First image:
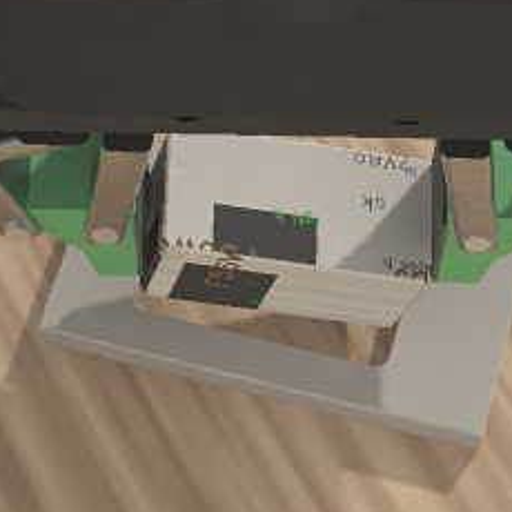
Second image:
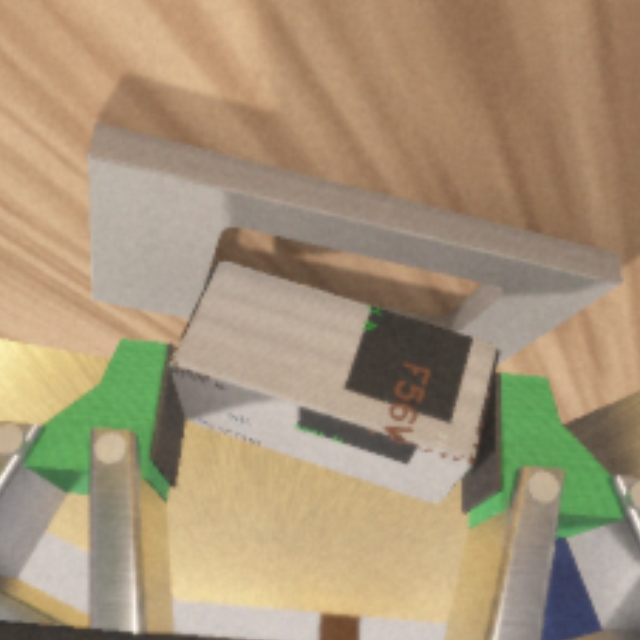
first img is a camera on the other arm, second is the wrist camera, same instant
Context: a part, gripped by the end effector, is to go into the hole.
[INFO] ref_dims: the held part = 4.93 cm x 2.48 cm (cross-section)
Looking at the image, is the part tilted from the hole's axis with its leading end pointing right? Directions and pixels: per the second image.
Yes

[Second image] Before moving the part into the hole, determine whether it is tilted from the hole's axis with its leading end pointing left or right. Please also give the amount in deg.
14 degrees right

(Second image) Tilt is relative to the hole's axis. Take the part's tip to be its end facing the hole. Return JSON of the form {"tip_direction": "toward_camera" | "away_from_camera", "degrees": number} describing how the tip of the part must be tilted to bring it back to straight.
{"tip_direction": "toward_camera", "degrees": 5}

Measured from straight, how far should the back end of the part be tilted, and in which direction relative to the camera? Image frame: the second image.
5°, away from the camera

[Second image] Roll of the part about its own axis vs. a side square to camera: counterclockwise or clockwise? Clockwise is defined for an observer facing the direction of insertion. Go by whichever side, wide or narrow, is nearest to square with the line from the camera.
Counterclockwise

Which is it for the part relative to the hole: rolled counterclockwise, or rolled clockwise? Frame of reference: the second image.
Counterclockwise

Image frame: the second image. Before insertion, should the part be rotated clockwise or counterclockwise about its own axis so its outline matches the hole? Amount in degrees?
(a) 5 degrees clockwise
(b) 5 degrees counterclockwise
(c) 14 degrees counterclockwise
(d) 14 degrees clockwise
d

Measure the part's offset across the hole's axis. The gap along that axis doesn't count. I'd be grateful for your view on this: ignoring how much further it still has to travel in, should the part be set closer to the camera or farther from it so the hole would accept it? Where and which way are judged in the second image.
closer

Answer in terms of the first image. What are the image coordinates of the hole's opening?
x=273, y=280

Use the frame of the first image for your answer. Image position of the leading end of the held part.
x=271, y=252

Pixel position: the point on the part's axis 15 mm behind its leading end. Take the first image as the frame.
x=293, y=216

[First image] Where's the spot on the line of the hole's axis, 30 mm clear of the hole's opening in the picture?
x=277, y=195

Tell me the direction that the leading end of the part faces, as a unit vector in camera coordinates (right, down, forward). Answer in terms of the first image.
[-0.22, 0.32, 0.92]

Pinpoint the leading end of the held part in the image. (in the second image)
x=349, y=336

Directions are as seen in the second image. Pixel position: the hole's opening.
x=348, y=293

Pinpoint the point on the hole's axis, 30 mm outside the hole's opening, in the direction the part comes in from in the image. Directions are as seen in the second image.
x=338, y=454

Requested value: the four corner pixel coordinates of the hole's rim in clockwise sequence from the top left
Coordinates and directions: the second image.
x=223, y=223, x=510, y=289, x=442, y=345, x=201, y=296

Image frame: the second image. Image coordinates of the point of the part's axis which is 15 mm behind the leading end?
x=323, y=409

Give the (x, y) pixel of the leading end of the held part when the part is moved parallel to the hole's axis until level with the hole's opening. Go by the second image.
x=351, y=297

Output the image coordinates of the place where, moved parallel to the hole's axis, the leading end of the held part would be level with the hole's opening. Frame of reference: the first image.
x=270, y=273
